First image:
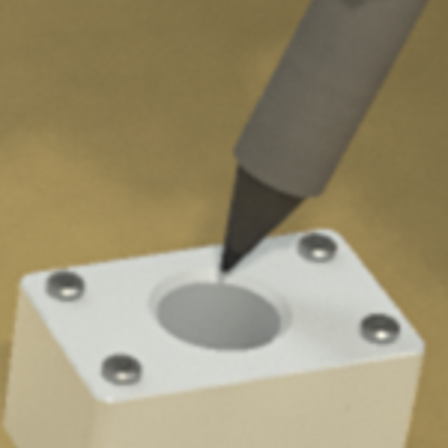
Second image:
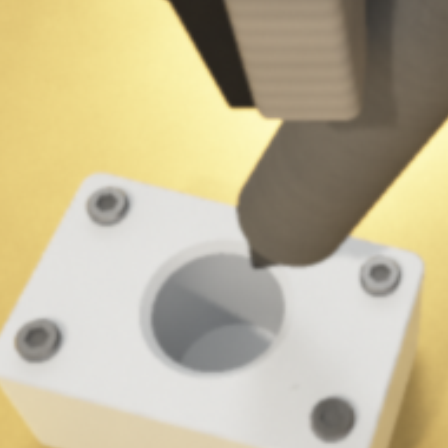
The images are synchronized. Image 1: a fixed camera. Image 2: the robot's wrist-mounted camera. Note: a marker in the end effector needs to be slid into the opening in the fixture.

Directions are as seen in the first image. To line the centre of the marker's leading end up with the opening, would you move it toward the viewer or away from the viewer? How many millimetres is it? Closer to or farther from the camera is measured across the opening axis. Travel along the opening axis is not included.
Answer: Toward, 7.2 mm

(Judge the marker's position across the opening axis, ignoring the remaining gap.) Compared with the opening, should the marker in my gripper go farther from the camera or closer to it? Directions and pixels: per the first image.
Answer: It should go closer to the camera.

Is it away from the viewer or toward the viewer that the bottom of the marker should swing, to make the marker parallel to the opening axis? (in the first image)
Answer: Away

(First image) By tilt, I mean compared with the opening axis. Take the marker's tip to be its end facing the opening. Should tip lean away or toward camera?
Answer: away

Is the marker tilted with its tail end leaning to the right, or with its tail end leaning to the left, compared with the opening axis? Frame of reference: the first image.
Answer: Right

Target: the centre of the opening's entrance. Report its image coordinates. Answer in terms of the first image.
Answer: [220, 309]

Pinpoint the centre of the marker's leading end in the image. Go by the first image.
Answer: [223, 271]

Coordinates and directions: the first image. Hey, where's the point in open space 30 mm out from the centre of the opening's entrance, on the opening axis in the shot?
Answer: [248, 130]

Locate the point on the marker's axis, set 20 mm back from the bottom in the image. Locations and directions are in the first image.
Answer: [286, 154]

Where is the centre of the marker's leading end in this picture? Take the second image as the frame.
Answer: [256, 264]

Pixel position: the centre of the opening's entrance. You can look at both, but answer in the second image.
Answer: [217, 306]

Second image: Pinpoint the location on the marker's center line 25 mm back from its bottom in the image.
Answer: [311, 187]

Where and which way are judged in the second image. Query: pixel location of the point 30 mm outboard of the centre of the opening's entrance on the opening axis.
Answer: [187, 187]

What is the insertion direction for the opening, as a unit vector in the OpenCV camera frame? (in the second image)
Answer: [-0.08, 0.57, 0.82]

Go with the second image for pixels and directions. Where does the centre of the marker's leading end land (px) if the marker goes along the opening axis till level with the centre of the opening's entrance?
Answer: [257, 270]

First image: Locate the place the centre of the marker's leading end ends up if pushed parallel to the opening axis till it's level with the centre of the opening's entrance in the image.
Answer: [222, 280]

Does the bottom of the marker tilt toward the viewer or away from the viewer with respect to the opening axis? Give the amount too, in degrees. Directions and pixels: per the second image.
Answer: Away, 11°
